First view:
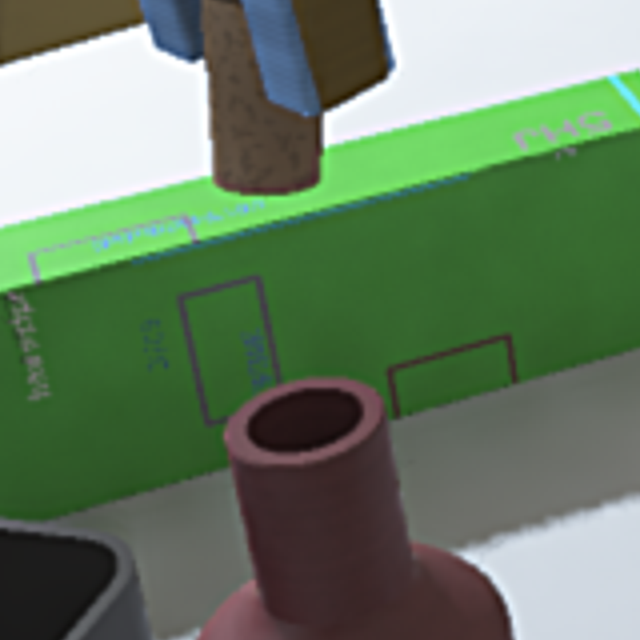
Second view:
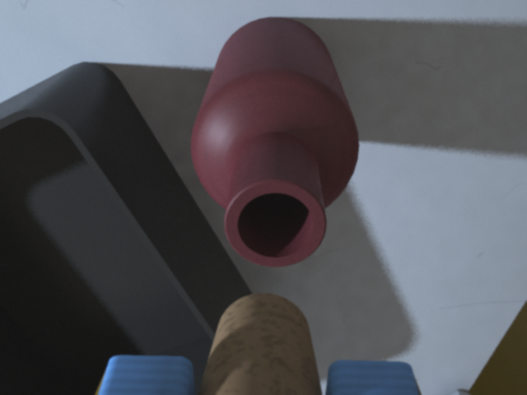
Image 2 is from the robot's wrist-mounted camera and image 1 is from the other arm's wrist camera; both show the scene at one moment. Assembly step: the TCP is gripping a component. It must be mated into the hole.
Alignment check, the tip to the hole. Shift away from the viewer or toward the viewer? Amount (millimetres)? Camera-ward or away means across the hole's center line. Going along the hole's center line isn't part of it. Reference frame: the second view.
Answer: away, 2.6 mm
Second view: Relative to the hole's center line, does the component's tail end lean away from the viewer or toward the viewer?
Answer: toward
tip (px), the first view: [266, 178]
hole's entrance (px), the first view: [305, 419]
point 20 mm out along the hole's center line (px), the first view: [281, 297]
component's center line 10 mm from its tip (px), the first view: [266, 108]
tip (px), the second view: [263, 335]
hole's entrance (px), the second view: [275, 226]
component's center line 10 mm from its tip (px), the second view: [261, 373]
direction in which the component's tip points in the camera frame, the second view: [0.02, -0.28, 0.96]
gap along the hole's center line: 36.7 mm
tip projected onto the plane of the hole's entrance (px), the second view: [266, 215]
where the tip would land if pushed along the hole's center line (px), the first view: [311, 406]
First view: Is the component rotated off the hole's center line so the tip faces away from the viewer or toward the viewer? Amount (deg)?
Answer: toward, 7°
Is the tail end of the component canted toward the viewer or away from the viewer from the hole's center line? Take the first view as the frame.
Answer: away
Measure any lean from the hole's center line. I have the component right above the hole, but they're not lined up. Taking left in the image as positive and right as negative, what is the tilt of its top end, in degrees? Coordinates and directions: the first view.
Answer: -10°
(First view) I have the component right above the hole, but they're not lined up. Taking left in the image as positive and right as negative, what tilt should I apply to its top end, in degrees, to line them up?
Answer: 10°
